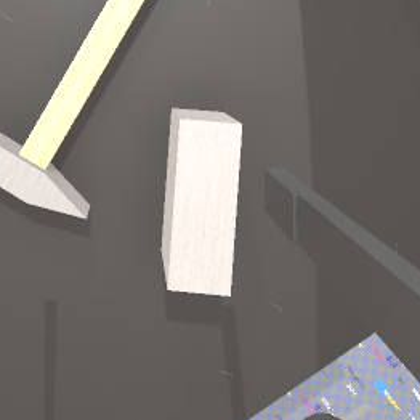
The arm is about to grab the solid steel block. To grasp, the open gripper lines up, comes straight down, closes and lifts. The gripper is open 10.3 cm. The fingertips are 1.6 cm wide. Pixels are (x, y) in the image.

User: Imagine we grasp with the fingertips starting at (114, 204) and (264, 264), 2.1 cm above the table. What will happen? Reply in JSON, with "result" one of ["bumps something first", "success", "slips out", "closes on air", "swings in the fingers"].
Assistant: {"result": "swings in the fingers"}
